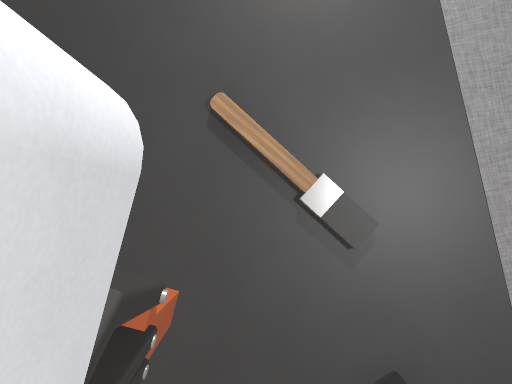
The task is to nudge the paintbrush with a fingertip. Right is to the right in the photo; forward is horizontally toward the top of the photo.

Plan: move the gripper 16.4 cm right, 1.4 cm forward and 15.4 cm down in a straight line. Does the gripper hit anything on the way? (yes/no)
no
